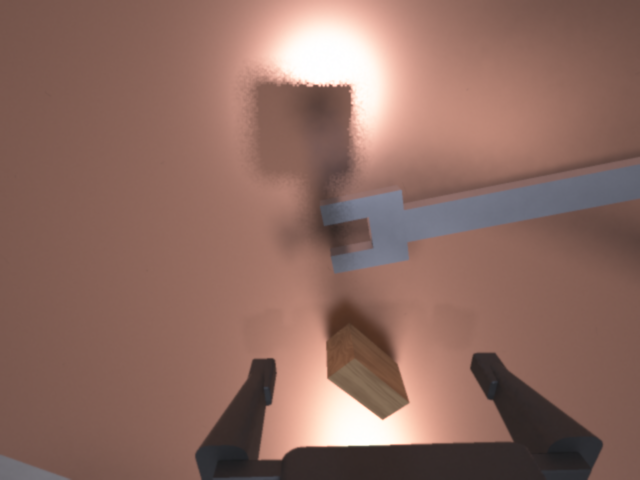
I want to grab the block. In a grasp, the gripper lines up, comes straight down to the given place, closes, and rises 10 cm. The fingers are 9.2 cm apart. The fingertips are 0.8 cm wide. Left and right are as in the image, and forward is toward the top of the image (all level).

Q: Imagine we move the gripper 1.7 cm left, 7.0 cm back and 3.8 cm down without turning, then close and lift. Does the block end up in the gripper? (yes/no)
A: no

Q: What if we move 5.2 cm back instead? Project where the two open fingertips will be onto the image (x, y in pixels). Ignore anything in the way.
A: (281, 439) and (452, 435)

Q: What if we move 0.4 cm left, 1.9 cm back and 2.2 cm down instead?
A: (275, 363) and (439, 359)

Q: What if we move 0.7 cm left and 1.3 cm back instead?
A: (263, 386) and (451, 381)

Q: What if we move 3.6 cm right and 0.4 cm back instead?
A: (352, 373) and (545, 368)

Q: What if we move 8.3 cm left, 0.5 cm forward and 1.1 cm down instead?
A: (111, 342) and (295, 337)

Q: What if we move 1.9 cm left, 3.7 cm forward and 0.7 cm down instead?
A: (231, 290) and (437, 284)

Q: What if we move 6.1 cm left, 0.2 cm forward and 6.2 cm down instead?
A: (194, 292) and (335, 288)
